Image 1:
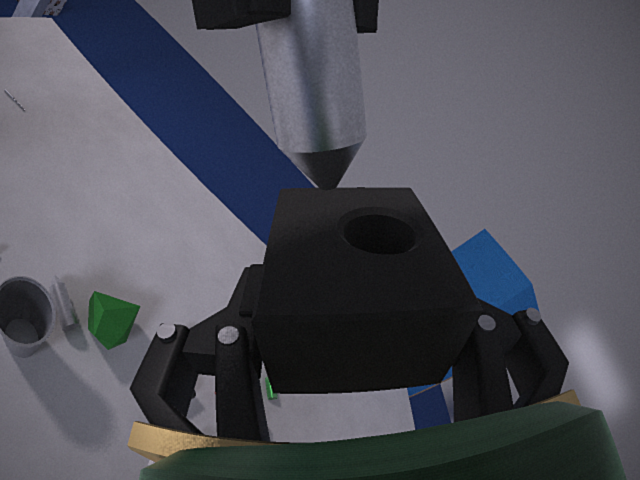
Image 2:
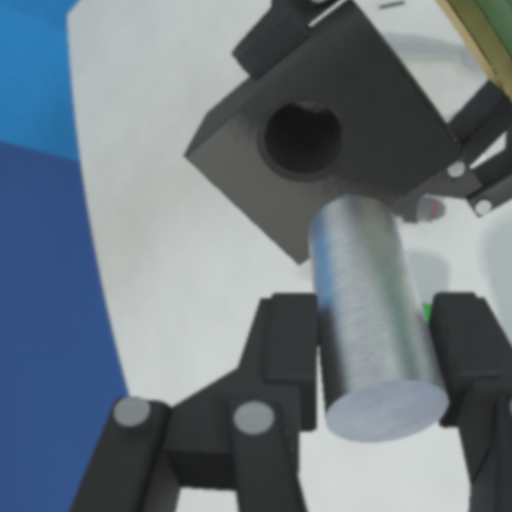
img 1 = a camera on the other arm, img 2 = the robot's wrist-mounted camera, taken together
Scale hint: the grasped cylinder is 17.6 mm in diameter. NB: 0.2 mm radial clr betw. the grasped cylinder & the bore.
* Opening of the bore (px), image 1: (380, 227)
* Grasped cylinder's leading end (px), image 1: (328, 186)
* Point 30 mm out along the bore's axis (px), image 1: (392, 99)
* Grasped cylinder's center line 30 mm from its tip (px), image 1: (308, 40)
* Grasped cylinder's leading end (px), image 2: (346, 201)
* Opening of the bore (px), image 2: (303, 141)
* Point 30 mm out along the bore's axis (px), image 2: (299, 211)
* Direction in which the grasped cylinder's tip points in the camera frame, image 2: [-0.08, -0.65, 0.76]
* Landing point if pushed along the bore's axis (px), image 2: (344, 176)
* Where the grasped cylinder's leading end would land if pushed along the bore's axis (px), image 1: (328, 232)
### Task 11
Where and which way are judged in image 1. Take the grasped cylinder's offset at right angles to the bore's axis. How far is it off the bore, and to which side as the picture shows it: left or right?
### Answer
12.3 mm to the left
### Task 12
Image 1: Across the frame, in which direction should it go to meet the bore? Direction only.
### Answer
right
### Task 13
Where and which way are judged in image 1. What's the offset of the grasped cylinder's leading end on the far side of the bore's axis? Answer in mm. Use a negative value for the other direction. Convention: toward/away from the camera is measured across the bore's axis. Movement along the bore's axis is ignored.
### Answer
-3.4
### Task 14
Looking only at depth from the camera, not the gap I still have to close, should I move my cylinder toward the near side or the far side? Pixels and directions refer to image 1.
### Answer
Toward the far side.
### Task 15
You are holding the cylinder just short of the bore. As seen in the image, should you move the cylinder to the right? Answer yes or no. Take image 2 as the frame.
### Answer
No
